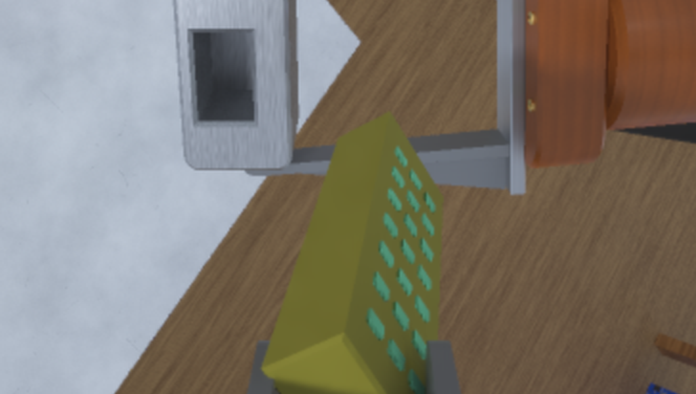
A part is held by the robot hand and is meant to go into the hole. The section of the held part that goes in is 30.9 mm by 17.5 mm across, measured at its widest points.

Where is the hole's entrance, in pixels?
(223, 78)

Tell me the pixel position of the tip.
(391, 166)

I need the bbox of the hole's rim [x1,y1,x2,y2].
[191, 33, 254, 122]

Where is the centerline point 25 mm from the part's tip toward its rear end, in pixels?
(384, 207)

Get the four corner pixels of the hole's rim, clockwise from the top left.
(191, 33), (250, 33), (254, 122), (197, 122)

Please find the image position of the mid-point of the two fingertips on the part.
(353, 357)

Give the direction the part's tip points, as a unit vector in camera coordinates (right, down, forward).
[0.12, -0.33, 0.94]

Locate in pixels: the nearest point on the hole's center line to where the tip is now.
(188, 151)

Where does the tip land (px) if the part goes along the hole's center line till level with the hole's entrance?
(383, 91)

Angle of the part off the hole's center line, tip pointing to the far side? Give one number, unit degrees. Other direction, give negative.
-3

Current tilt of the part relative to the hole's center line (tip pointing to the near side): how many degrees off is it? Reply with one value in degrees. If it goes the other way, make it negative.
3

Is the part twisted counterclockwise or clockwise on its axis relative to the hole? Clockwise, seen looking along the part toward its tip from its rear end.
Counterclockwise

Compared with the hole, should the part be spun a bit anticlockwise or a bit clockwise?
clockwise

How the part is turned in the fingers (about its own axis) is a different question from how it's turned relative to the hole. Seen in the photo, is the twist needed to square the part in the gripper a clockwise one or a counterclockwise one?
It's a clockwise twist.

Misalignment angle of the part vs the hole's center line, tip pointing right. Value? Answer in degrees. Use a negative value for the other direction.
6

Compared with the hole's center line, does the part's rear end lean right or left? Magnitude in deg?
Left, 6°

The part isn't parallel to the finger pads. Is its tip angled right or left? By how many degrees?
Right, 7°
